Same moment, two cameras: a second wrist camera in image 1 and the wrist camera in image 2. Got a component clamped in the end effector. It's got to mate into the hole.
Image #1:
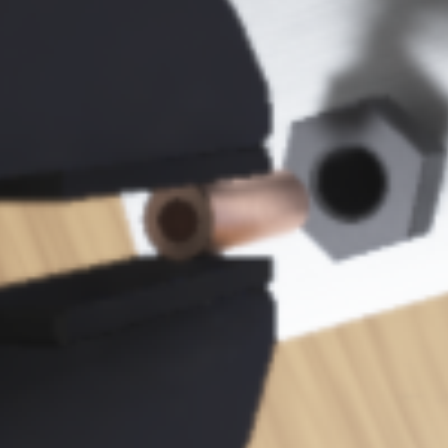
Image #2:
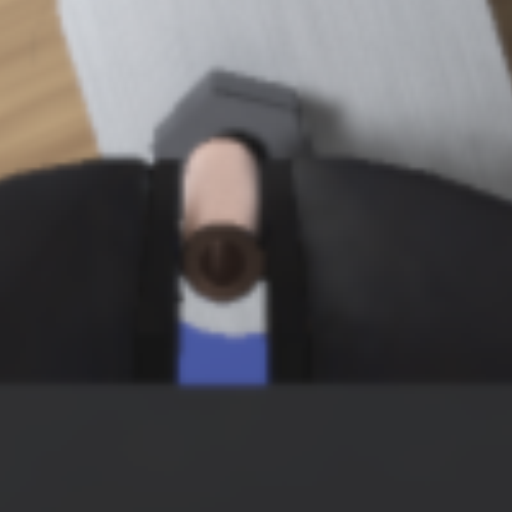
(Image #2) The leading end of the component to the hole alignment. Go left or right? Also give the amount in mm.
1.2 mm right
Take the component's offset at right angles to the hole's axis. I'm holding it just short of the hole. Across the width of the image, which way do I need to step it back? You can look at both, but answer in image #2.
To the right.
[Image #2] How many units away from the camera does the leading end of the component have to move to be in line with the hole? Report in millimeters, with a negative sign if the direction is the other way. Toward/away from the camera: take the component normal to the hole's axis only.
3.0
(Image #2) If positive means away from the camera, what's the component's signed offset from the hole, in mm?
-3.0 mm
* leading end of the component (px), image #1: [275, 203]
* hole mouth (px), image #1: [348, 181]
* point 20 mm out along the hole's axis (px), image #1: [266, 198]
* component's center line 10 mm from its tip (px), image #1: [229, 211]
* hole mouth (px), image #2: [236, 171]
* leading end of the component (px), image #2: [221, 176]
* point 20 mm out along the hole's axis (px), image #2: [235, 253]
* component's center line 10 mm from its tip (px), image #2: [222, 217]
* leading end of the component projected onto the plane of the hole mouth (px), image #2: [223, 137]
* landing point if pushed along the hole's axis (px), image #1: [318, 193]
